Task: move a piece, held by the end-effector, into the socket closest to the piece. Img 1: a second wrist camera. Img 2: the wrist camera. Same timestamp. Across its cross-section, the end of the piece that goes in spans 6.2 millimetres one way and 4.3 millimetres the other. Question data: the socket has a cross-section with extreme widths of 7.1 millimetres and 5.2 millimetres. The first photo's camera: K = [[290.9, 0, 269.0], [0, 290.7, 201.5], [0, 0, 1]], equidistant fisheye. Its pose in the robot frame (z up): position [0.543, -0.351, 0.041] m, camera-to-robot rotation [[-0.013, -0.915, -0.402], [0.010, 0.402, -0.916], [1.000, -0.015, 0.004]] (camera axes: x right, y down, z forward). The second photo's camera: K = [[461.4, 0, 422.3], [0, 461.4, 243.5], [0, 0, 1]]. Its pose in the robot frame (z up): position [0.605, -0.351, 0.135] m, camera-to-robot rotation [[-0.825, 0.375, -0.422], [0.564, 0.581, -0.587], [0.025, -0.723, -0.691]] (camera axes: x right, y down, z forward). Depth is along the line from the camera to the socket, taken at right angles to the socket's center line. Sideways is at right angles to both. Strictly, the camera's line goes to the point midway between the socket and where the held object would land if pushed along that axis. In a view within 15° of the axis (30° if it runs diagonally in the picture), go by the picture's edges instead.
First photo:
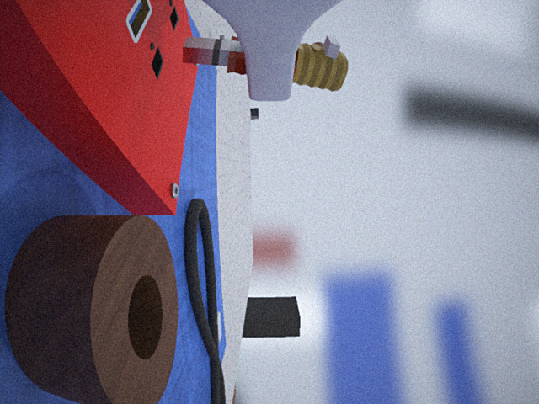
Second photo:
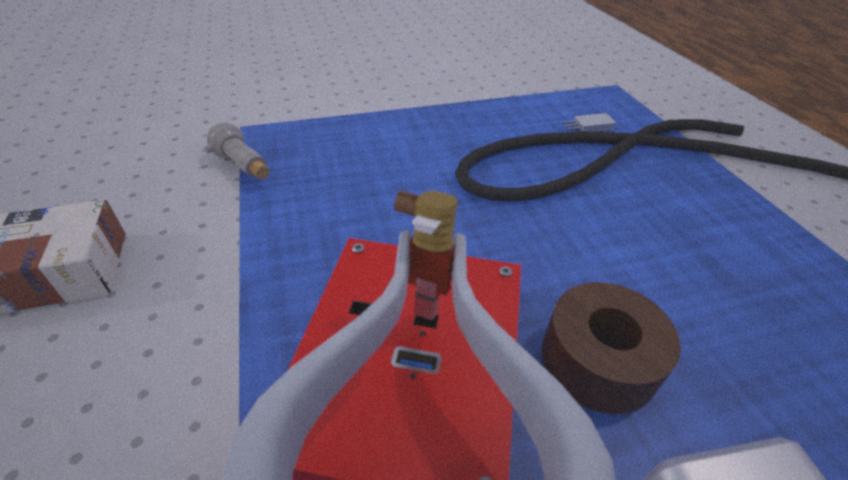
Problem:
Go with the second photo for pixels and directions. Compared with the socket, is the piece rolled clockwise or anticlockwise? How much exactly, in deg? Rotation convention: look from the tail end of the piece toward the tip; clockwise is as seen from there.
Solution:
clockwise, 12.8°

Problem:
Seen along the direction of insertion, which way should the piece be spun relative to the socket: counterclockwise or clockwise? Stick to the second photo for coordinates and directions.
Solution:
It should be spun counterclockwise.

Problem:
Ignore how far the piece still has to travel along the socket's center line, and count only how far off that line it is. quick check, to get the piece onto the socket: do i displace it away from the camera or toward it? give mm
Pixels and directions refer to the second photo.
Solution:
away from the camera, 3.6 mm

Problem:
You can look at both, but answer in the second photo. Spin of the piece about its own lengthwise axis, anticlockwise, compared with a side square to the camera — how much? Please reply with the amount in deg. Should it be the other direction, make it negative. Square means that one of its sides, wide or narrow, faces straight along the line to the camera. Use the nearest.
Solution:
-19.2

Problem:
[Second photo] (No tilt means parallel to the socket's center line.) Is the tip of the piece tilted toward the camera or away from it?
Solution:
toward

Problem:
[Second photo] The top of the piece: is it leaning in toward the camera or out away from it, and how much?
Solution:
Out away from the camera, 11.7 degrees

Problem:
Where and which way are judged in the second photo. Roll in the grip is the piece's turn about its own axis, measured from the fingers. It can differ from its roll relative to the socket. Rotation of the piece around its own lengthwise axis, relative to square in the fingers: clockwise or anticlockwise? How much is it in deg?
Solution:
clockwise, 20.7°
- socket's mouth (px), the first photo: [157, 63]
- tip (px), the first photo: [184, 49]
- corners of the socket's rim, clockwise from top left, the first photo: [158, 47], [163, 61], [157, 79], [151, 65]
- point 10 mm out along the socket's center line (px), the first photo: [195, 58]
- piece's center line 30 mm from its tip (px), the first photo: [306, 64]
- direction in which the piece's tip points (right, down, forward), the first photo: [-0.98, -0.07, -0.19]
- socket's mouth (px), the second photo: [426, 319]
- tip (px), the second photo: [425, 313]
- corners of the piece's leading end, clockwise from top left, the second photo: [419, 306], [437, 312], [432, 320], [413, 314]
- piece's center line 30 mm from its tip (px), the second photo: [434, 228]
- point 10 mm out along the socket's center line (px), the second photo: [427, 300]
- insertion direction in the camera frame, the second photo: [-0.03, 0.72, 0.69]
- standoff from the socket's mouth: 8.1 mm
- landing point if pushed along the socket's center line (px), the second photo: [424, 328]
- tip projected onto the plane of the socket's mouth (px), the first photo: [153, 53]
